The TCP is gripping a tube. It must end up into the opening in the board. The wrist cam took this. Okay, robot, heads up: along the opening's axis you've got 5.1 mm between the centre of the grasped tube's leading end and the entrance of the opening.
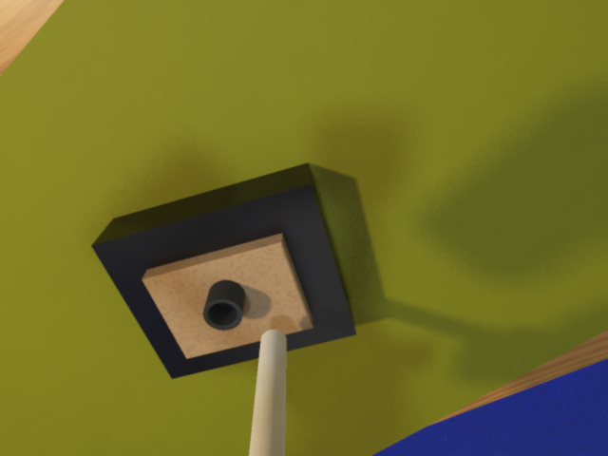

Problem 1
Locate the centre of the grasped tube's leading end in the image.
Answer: (273,340)
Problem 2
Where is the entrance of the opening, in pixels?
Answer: (222,315)
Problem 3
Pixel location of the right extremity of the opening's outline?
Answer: (237,316)
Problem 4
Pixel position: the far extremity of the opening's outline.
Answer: (221,326)
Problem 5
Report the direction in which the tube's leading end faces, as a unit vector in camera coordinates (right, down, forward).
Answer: [-0.03, -0.38, 0.92]
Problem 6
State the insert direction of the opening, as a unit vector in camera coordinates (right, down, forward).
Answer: [-0.03, -0.47, 0.88]
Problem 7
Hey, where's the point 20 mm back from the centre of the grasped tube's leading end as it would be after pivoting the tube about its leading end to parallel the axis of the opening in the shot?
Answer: (271,379)
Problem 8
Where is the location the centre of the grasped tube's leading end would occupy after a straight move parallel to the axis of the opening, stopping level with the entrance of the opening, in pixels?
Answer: (274,331)
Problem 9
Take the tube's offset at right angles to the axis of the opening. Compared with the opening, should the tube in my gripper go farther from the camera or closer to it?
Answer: It should go closer to the camera.
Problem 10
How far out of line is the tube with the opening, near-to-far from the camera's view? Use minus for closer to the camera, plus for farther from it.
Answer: +5.5 mm
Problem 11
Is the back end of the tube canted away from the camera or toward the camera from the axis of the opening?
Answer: toward
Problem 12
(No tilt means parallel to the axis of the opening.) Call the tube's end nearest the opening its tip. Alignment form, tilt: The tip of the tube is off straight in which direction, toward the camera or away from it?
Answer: The tip is off straight by 5.3° away from the camera.
